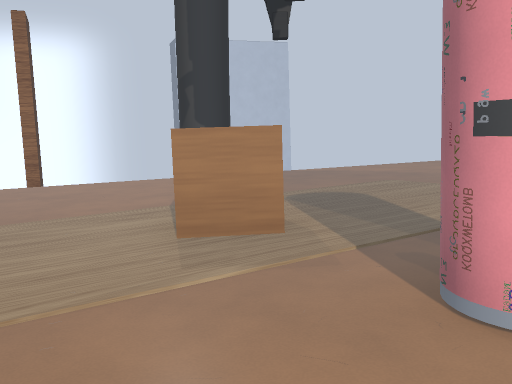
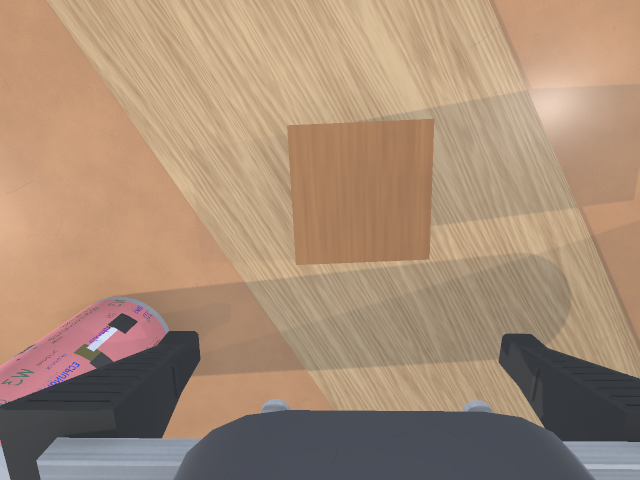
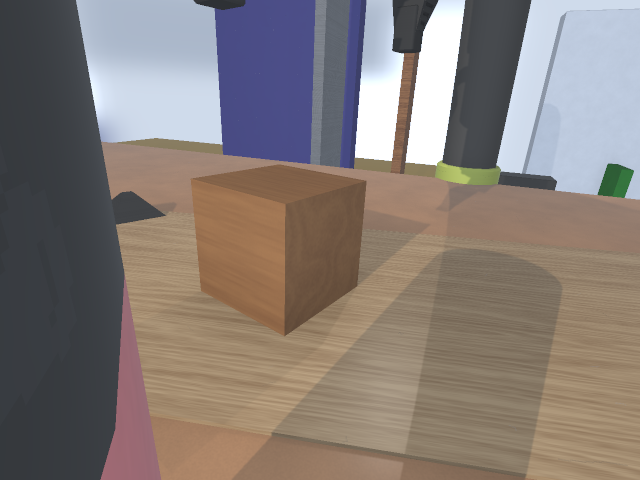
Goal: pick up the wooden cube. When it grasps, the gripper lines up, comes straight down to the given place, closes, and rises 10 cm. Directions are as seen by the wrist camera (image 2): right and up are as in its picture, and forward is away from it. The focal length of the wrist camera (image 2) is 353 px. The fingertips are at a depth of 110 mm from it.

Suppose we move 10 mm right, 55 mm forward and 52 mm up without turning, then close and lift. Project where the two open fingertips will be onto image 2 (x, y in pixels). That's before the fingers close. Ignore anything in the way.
(262, 198) and (461, 199)

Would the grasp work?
Yes

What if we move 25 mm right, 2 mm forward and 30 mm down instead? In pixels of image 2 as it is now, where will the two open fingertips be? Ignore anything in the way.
(280, 440) and (574, 442)

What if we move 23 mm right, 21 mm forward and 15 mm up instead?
(282, 287) and (533, 289)
